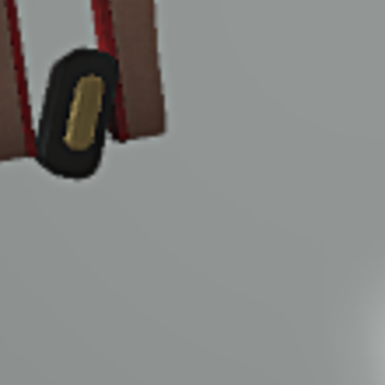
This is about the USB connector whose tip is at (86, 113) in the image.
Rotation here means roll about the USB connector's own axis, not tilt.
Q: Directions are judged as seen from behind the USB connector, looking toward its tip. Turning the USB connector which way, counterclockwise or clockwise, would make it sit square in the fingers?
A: clockwise

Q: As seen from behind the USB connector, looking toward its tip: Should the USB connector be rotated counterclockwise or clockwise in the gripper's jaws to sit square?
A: clockwise

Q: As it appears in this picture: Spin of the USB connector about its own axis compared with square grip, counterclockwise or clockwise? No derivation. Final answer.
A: clockwise
